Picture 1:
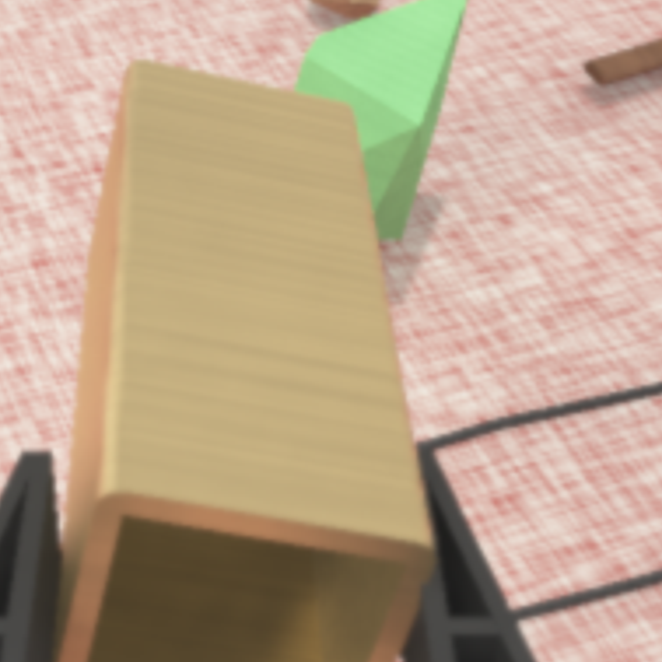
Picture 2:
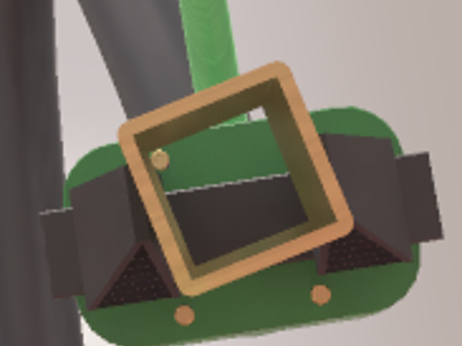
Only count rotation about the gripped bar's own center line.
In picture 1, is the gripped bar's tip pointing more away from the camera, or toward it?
Away

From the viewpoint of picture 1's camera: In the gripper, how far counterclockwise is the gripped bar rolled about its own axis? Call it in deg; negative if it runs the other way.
-13

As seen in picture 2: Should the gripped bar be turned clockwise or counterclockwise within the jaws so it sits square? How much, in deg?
13 deg clockwise

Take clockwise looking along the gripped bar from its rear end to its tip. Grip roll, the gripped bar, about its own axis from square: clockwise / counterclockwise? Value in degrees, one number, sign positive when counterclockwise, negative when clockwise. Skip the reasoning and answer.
-13

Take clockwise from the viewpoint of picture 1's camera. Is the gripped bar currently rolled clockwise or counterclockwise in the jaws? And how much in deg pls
13 deg clockwise
